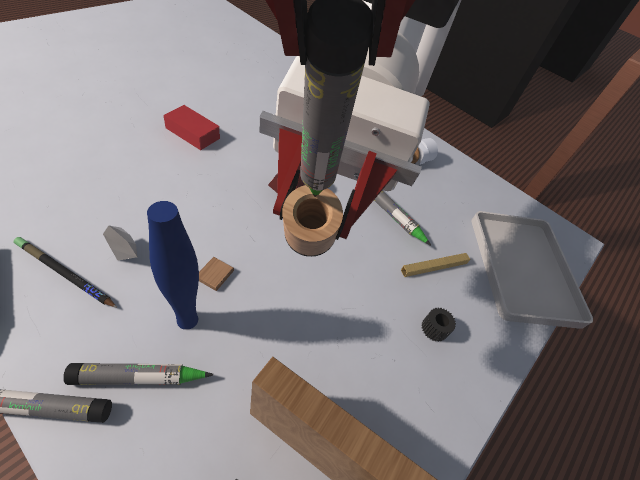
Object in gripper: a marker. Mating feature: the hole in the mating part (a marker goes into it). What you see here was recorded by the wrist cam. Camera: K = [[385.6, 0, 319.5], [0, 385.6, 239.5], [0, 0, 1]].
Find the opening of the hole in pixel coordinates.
(312, 212)

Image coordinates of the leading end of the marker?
(315, 195)

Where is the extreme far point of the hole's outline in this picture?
(314, 197)

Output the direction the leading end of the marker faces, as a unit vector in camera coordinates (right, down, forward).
[-0.07, 0.27, 0.96]

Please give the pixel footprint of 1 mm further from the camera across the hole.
1.8

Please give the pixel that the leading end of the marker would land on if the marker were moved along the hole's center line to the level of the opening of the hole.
(315, 195)

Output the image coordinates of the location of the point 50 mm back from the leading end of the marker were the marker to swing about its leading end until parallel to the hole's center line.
(321, 146)

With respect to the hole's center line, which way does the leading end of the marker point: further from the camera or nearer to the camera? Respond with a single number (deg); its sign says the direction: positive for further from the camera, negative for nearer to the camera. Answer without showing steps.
0

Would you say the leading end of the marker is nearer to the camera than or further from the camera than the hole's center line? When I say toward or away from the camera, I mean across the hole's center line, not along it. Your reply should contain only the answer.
further

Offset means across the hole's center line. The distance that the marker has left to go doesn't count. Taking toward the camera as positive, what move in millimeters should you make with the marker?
9.3 mm

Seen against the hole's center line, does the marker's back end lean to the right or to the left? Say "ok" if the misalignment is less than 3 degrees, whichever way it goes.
ok
